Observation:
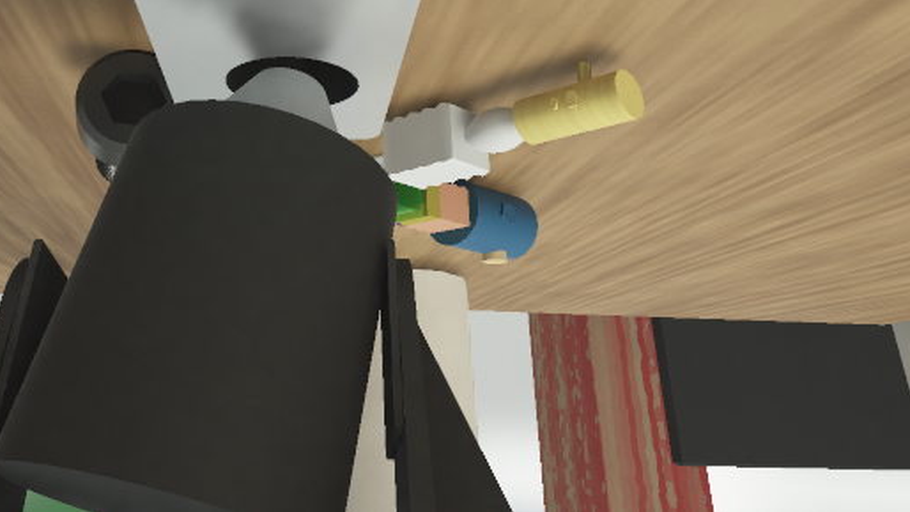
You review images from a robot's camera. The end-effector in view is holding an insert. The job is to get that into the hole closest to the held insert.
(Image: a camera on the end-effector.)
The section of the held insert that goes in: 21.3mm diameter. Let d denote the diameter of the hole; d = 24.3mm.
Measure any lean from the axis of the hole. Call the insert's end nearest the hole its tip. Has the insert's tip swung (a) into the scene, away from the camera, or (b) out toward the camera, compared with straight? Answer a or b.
a

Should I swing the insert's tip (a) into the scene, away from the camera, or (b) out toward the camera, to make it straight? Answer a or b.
b

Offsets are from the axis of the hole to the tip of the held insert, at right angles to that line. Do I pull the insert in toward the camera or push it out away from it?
Push it out away from the camera, 4.9 mm.

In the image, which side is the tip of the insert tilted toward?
Right

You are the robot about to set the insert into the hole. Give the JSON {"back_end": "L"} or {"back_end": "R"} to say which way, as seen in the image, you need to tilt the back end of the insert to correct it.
{"back_end": "R"}

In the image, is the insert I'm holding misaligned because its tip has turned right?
Yes
